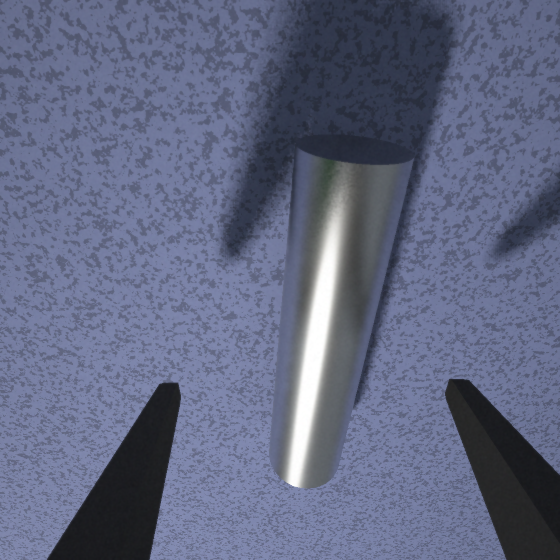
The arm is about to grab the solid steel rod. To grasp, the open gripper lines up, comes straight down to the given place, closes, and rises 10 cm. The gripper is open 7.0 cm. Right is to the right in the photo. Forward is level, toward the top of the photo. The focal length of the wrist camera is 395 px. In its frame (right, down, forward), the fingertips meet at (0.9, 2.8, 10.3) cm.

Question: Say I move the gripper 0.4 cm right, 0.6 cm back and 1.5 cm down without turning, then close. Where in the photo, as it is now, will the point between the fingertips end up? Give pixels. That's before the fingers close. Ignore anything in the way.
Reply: (321, 363)

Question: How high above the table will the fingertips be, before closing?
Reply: 1.2 cm

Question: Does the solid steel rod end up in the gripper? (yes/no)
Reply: yes
